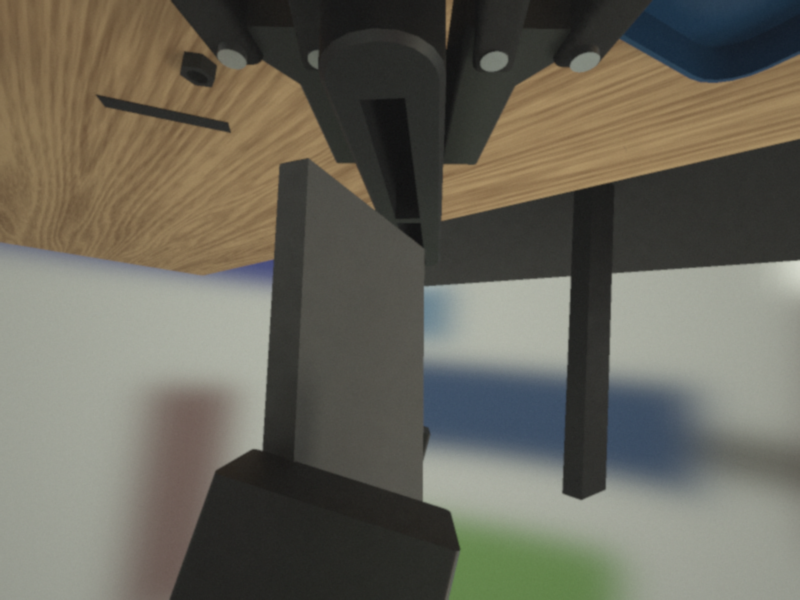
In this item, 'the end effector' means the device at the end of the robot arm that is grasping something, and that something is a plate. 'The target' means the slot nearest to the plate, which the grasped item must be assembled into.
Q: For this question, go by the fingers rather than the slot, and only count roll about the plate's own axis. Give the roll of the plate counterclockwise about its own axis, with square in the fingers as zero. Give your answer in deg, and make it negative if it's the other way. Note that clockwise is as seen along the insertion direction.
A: 21
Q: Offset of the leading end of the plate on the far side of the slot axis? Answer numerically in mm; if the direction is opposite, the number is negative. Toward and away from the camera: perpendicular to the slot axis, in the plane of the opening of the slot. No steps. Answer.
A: -3.3
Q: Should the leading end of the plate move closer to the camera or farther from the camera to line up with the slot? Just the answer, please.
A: Farther
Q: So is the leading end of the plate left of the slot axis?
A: Yes
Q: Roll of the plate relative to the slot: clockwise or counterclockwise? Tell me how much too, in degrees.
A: 17° counterclockwise
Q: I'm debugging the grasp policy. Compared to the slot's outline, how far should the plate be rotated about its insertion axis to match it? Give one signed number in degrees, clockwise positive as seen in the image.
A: 17°
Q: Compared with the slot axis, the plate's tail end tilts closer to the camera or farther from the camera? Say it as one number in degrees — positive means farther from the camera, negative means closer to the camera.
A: 0
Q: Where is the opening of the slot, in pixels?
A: [398, 176]
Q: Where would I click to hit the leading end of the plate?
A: [372, 217]
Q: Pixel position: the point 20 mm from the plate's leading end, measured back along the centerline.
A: [369, 329]
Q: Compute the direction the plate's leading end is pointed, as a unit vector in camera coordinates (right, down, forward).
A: [0.01, -0.99, 0.14]
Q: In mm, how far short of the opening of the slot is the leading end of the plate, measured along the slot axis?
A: 9.3 mm
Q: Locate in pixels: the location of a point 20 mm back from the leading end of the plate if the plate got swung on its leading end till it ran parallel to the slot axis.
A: [369, 329]
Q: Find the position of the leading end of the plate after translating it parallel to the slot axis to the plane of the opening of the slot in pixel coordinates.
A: [373, 168]
